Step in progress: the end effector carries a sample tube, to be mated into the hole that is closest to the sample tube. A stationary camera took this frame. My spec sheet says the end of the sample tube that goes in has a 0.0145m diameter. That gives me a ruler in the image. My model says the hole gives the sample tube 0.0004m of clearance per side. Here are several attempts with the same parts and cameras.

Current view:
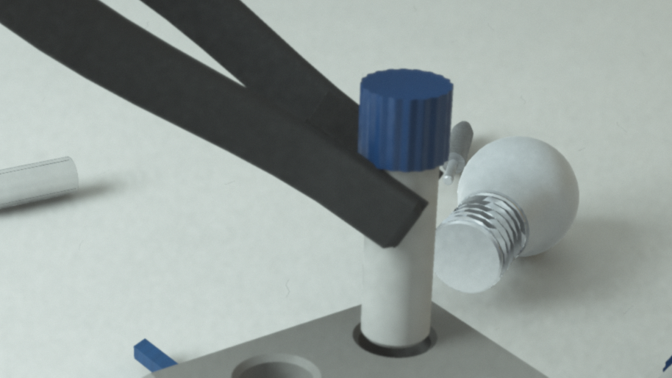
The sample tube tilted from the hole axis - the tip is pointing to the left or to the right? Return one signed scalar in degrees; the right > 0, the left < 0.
0

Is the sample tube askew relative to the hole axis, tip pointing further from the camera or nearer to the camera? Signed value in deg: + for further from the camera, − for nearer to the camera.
0
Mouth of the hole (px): (394, 335)
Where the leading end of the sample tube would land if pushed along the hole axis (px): (394, 335)

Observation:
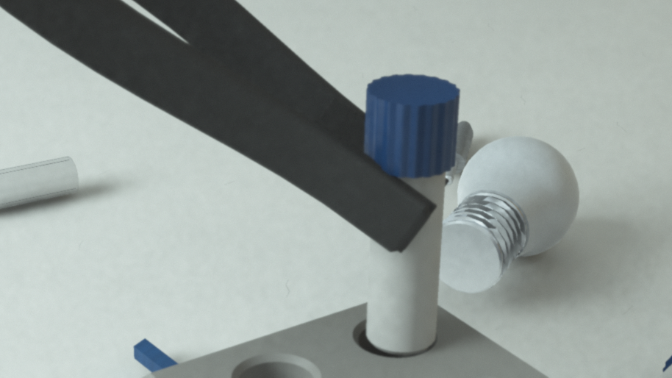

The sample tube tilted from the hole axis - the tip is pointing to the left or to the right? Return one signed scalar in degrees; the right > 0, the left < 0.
0

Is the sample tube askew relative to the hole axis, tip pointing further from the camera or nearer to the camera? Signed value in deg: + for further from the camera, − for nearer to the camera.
0
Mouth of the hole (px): (394, 335)
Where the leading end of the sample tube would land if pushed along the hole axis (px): (400, 339)
